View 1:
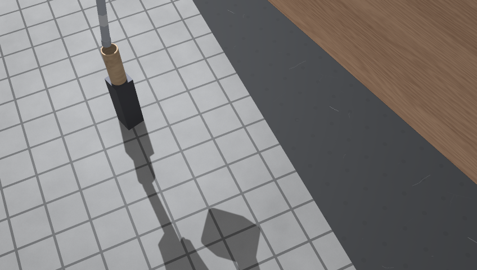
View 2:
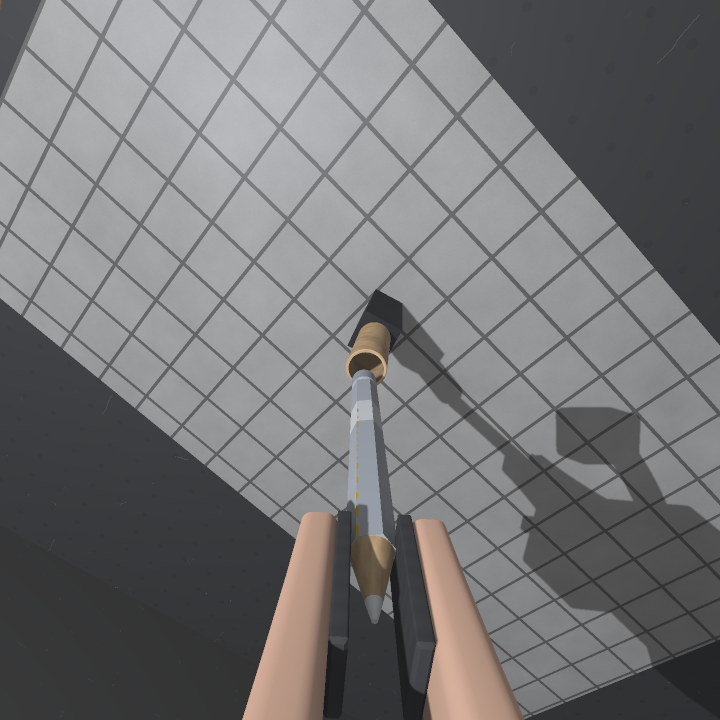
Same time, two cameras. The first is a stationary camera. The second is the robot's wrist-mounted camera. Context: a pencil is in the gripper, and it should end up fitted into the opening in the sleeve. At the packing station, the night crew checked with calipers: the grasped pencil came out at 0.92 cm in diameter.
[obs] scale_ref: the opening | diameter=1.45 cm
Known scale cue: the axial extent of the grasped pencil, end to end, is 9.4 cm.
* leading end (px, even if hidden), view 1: x=106, y=44
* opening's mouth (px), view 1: x=109, y=49
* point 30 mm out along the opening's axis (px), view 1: x=102, y=26
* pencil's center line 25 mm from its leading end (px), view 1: x=104, y=25
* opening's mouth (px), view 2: x=366, y=369
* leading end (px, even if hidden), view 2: x=364, y=379
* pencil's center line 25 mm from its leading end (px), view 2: x=365, y=407
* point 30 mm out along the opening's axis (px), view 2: x=357, y=402
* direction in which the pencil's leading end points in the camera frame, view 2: [0.01, -0.29, 0.96]
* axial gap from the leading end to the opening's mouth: 7.6 mm
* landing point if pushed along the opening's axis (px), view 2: x=365, y=372
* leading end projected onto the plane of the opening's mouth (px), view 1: x=108, y=50
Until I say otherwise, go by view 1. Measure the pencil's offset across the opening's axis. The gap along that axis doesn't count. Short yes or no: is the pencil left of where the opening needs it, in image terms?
Yes
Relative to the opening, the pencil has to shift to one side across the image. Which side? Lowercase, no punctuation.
right
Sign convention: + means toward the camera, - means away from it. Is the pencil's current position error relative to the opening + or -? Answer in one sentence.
The error is +.
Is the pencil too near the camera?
Yes
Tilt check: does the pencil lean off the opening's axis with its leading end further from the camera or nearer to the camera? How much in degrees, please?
3° further
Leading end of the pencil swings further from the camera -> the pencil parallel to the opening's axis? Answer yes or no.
no
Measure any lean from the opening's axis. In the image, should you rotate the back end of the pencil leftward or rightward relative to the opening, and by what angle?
Leftward, 7°
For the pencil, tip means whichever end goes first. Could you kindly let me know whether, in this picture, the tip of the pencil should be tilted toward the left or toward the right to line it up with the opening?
The tip should be tilted toward the right.
